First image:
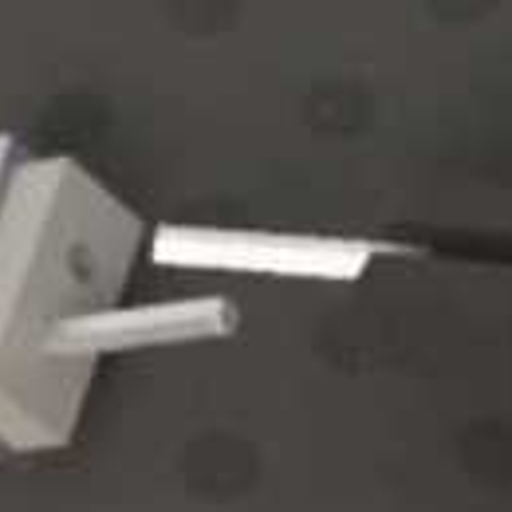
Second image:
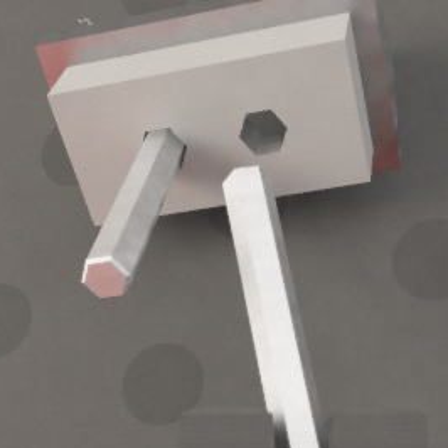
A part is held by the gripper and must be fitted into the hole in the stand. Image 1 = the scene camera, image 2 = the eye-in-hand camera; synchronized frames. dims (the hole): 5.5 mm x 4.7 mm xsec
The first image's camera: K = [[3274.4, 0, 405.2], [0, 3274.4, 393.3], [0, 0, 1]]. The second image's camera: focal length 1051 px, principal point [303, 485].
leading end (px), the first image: [157, 245]
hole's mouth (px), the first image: [83, 261]
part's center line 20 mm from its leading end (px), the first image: [320, 258]
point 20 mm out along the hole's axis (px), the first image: [204, 243]
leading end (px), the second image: [245, 177]
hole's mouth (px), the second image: [263, 133]
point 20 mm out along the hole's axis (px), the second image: [238, 219]
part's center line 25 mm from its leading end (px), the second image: [294, 411]
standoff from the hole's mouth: 13.1 mm
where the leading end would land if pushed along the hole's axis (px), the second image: [261, 124]
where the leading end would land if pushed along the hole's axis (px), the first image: [78, 257]
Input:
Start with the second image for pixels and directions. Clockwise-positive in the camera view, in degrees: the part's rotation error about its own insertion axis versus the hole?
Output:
13°
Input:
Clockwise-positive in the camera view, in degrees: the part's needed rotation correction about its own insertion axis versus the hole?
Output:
-13°
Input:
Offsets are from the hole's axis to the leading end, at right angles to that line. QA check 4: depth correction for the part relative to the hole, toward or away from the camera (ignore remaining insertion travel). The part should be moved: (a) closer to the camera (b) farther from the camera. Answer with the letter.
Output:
b
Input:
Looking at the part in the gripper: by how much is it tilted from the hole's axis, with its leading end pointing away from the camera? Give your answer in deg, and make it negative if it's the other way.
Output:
-27
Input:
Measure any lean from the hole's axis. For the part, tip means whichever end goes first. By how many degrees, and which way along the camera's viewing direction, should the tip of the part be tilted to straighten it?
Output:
27° away from the camera
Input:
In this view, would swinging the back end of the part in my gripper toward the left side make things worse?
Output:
No
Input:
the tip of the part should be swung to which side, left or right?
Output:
right
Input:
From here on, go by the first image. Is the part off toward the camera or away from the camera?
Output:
toward the camera
